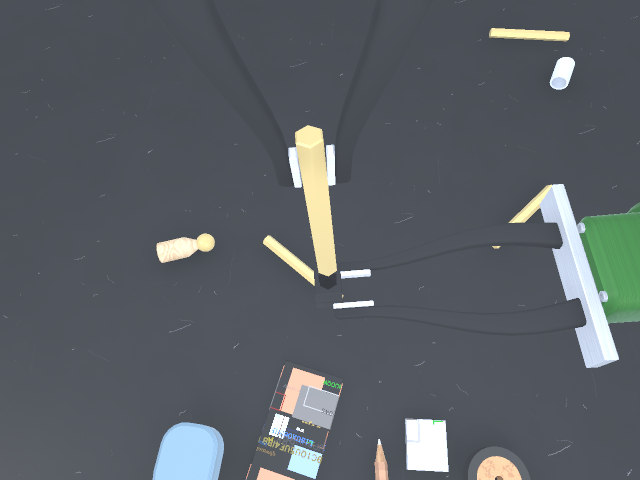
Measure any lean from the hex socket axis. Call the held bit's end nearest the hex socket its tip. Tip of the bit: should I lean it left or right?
Left.
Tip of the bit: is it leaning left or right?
Right.
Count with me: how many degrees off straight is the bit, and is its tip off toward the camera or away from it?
7 degrees, toward the camera.
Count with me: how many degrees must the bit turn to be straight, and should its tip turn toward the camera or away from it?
7 degrees, away from the camera.
